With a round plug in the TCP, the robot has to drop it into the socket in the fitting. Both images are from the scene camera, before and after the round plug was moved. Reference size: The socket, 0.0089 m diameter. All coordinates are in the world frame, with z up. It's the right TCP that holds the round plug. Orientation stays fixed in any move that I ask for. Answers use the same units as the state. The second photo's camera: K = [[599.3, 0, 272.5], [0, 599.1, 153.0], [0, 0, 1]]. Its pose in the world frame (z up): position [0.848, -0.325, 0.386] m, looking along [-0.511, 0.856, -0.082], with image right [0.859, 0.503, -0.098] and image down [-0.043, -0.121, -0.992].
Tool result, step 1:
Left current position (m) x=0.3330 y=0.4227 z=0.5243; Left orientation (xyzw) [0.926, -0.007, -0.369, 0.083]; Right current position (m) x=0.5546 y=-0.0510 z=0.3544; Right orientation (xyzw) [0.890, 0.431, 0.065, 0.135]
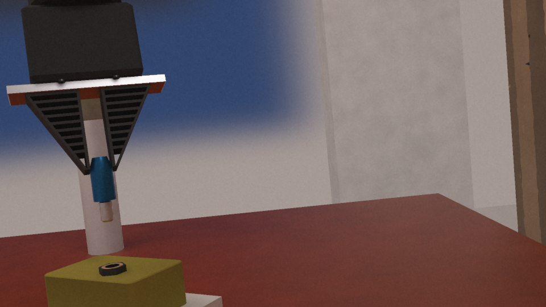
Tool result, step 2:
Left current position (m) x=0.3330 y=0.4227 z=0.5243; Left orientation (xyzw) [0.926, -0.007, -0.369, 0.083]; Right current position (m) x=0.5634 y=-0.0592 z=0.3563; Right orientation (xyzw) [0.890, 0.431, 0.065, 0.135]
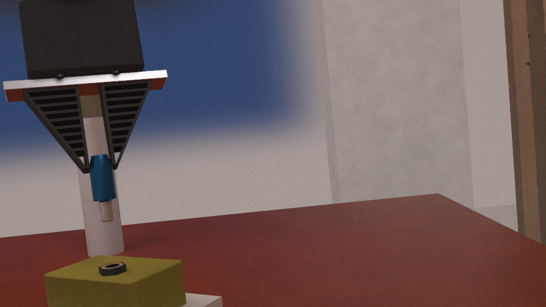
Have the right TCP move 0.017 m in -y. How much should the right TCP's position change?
x=0.0000 y=-0.0170 z=0.0000
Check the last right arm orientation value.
[0.890, 0.431, 0.065, 0.135]
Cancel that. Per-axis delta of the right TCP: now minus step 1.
x=0.0088 y=-0.0082 z=0.0019
